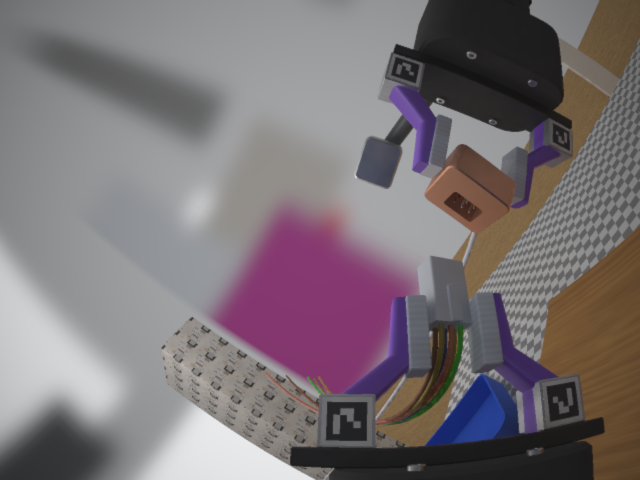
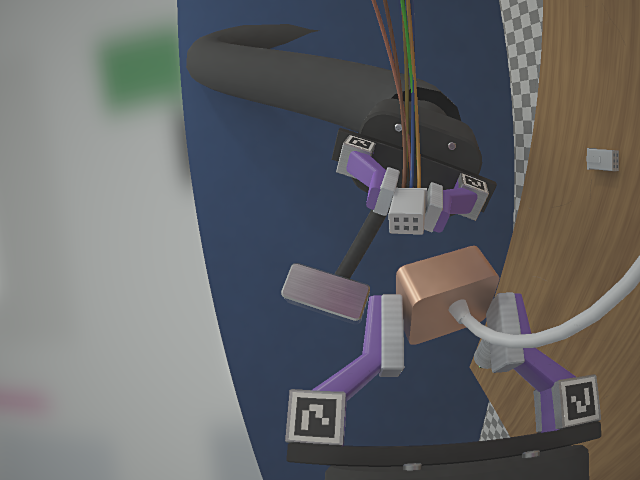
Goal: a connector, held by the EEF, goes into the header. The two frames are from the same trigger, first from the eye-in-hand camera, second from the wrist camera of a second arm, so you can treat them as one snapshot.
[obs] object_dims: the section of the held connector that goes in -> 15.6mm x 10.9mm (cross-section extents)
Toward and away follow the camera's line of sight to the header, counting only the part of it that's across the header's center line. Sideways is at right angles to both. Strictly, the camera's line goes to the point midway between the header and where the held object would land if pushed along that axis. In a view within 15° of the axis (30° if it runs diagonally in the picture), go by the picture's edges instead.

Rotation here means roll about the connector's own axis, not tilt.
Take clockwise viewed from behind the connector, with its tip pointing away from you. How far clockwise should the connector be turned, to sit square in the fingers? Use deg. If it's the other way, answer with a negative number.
-20
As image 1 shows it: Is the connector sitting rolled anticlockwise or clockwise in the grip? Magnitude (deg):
Clockwise, 20 degrees
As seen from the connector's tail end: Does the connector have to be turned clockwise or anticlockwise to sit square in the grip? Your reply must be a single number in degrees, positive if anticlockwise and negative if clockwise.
20
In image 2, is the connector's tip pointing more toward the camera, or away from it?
Toward
